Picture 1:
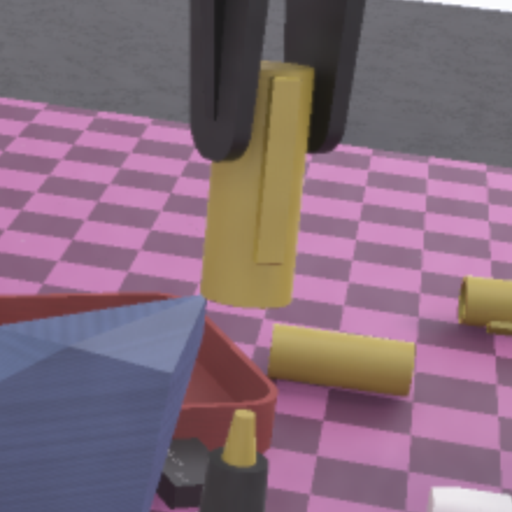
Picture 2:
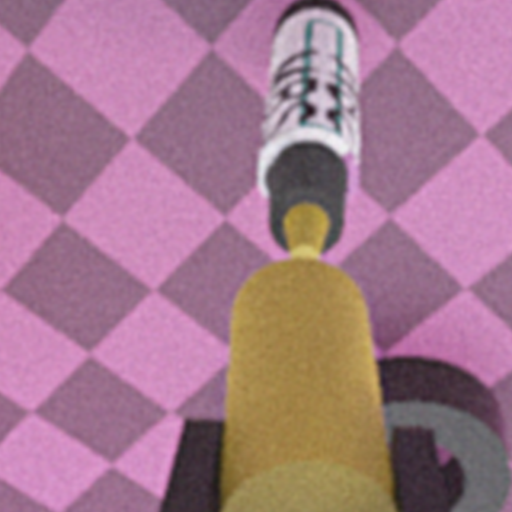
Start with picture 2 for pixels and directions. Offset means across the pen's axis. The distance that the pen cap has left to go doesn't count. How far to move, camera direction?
4 mm away from the camera.
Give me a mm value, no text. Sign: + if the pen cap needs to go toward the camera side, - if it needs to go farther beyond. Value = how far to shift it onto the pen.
-4
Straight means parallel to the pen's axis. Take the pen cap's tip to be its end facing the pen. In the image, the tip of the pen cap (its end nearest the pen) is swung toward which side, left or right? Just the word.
left
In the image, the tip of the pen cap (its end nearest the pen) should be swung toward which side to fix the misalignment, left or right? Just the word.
right
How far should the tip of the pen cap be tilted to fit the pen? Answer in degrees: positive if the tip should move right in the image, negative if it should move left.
+3°
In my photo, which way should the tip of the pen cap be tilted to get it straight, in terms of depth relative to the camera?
Toward the camera
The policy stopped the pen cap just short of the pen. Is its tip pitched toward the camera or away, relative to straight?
Its tip is pitched away from the camera.
